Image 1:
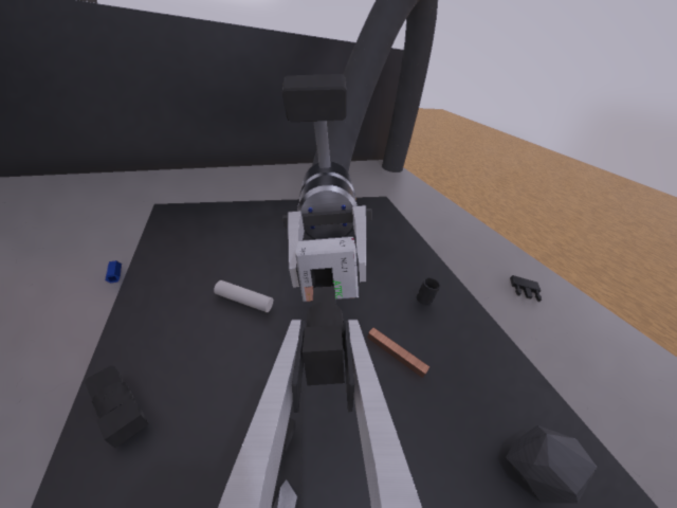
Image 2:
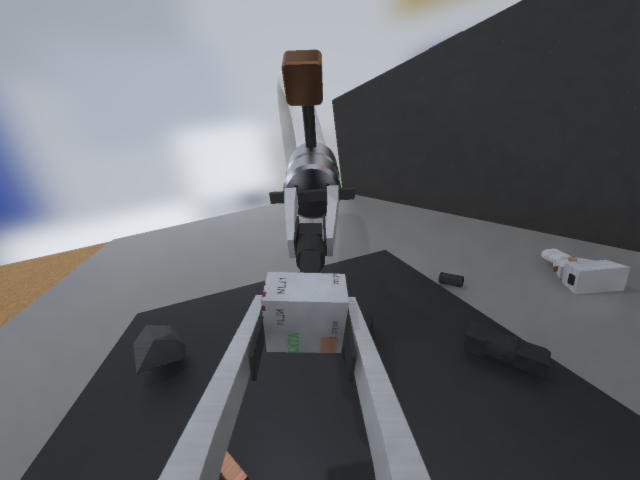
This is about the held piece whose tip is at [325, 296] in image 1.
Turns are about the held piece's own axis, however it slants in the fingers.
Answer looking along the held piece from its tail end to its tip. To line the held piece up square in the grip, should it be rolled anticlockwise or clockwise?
clockwise
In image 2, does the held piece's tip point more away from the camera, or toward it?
toward
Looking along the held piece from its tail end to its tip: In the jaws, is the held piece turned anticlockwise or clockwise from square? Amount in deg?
anticlockwise, 4°
